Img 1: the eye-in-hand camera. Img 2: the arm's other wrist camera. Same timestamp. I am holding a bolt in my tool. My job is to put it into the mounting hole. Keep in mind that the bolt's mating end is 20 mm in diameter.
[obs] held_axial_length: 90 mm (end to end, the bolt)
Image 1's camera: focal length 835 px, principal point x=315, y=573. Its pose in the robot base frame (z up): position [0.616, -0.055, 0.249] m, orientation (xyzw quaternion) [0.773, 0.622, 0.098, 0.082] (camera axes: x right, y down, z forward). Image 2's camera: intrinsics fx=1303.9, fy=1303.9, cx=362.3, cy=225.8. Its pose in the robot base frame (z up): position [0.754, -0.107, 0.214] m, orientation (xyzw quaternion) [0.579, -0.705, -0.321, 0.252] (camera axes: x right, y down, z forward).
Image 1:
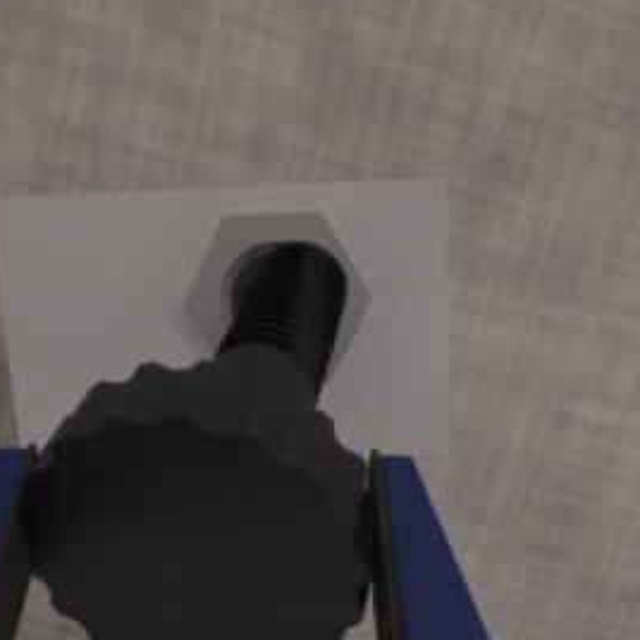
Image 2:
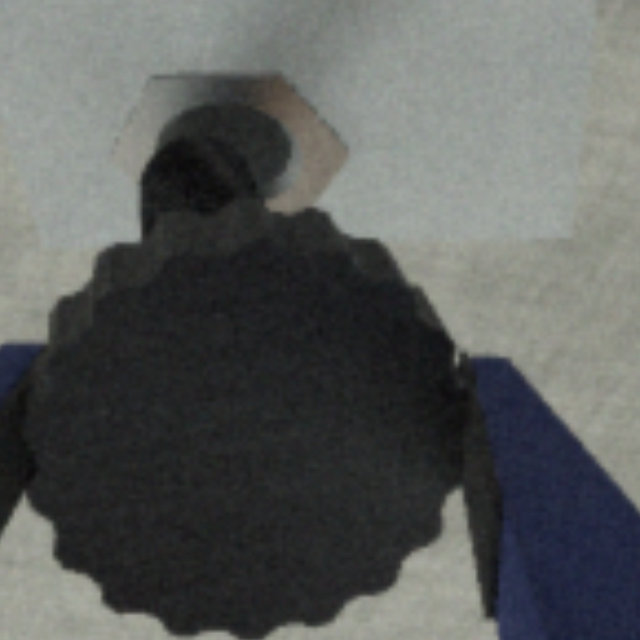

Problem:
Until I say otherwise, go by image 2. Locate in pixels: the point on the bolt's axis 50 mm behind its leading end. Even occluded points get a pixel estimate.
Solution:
x=222, y=303

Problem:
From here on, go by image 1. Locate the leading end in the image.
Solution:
x=303, y=285

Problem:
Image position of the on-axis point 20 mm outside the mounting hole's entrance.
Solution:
x=278, y=295

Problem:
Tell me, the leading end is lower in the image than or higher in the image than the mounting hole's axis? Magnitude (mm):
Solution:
Higher, 3.1 mm

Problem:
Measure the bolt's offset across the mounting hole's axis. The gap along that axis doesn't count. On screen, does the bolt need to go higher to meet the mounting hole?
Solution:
No

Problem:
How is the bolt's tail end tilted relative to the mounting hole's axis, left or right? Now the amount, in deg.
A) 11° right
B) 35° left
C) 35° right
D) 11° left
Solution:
D

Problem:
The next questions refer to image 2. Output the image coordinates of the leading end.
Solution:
x=196, y=189

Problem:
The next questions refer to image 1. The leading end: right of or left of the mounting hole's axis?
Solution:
Right

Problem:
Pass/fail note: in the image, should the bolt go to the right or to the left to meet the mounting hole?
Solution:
To the left

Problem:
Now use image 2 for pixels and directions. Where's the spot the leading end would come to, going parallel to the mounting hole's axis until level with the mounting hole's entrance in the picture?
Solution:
x=198, y=169

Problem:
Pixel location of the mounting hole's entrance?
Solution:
x=229, y=156

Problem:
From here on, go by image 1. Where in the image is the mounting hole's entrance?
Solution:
x=277, y=302

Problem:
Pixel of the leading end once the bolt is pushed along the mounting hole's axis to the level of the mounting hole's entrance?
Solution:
x=302, y=287

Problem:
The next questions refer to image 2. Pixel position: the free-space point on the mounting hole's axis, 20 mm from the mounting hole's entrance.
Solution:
x=218, y=245

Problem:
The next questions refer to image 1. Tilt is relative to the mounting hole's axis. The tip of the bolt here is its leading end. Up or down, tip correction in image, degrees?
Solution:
Down 28°

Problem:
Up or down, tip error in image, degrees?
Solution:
Up 28°

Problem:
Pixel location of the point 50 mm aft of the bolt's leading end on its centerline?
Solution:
x=254, y=410

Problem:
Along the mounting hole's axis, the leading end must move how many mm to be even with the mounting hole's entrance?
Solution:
4.7 mm

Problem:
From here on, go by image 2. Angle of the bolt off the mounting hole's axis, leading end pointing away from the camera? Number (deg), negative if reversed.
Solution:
+30
